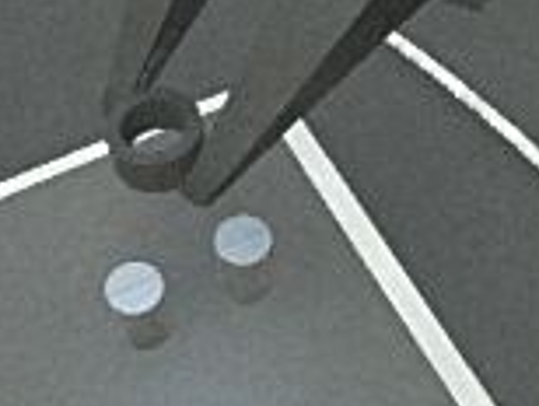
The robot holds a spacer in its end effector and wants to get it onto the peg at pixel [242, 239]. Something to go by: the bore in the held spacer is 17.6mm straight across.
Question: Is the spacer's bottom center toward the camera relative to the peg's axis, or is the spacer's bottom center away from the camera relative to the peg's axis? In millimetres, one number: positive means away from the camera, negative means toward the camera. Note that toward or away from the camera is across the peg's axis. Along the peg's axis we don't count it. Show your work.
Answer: Bottom at [160, 154], peg at [242, 239]
Gap along the axis ≈ 2.2 mm
Pushed straight on, it lands at [161, 159]
Its miss has a component of 91.4 px away from the camera
Scale that way ≈ 3.22 px/mm
Offset = 91.4 / 3.22 = 28.4 mm
So: +28.4
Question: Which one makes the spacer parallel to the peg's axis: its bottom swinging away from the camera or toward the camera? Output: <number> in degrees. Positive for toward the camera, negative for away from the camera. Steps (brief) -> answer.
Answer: Bottom at [160, 154]
10 mm back along its center line: [154, 130]
If it were straight, that would be at [155, 131]
The difference has a component of 1.1 px away from the camera
At about 3.06 px/mm, that's 1.1 / 3.06 = 0.4 mm
Its top leans asin(0.4 / 10) = 2° that way, so its bottom points toward the camera
So: -2
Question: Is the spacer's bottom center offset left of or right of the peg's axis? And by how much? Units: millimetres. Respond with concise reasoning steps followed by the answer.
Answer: Bottom at [160, 154], peg at [242, 239]
Gap along the axis ≈ 2.2 mm
Pushed straight on, it lands at [161, 159]
Its miss has a component of 68.7 px left
Scale that way ≈ 3.88 px/mm
Offset = 68.7 / 3.88 = 17.7 mm
So: Left, 17.7 mm
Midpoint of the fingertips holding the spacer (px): [151, 159]
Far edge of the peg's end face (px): [238, 216]
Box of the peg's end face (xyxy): [214, 215, 271, 264]
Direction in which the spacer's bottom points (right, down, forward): [0.01, 0.61, 0.79]
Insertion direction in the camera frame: [-0.03, 0.58, 0.81]
